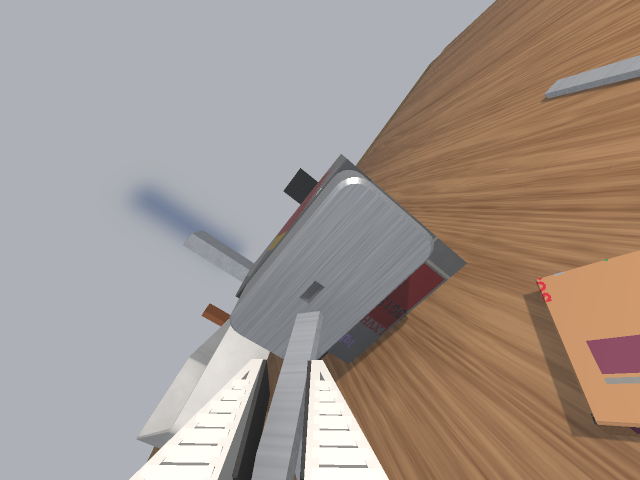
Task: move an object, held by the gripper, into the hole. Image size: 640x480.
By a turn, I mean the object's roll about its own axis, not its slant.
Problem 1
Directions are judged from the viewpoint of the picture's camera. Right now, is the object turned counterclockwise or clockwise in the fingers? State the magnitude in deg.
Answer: Counterclockwise, 22 degrees
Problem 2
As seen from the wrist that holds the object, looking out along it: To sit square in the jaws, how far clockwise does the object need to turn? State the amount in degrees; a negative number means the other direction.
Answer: +22
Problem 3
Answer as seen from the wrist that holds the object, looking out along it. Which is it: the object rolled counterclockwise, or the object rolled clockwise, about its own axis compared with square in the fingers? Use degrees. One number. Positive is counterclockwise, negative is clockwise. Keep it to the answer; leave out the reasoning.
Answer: +22
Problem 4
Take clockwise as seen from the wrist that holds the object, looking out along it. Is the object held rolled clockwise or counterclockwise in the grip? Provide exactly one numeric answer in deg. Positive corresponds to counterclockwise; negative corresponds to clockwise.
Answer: +22
